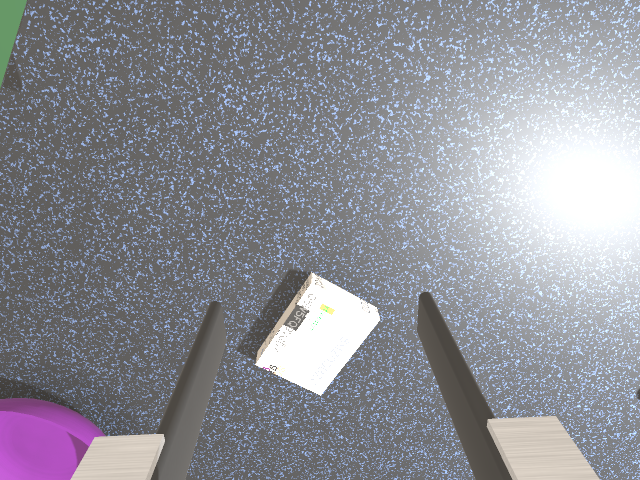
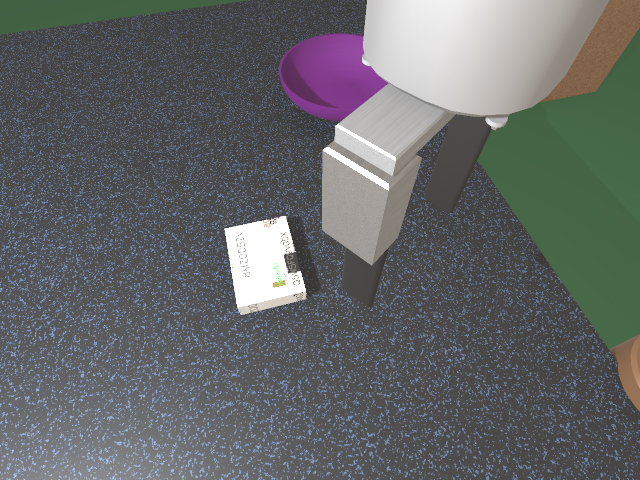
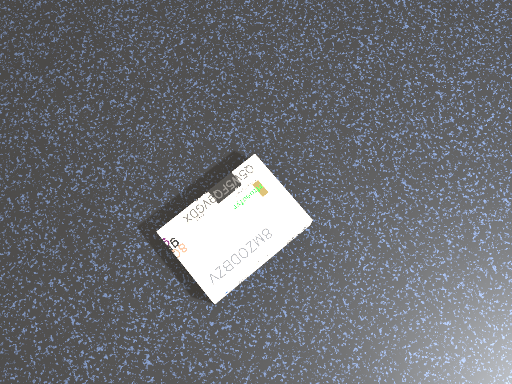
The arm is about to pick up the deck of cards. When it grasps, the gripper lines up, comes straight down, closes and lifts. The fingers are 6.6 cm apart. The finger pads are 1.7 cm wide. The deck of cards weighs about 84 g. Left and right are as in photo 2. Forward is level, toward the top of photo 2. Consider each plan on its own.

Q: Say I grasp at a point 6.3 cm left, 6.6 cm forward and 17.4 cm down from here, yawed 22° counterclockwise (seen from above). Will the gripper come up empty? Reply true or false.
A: true

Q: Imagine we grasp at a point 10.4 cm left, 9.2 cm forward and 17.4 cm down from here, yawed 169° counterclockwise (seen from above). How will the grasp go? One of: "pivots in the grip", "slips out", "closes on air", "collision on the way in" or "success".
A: collision on the way in

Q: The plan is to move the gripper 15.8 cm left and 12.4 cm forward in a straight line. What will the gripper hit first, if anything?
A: Nothing

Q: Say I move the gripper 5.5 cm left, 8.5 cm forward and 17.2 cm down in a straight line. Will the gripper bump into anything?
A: Yes

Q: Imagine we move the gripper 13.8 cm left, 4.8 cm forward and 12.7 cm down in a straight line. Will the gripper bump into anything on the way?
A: No.
